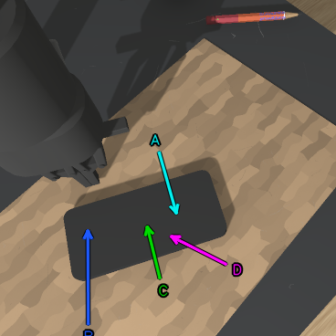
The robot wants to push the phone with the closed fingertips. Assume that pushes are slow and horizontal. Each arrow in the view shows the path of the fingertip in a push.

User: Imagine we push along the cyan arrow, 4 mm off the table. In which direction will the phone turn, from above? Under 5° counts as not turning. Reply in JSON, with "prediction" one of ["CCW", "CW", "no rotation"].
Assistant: {"prediction": "CW"}
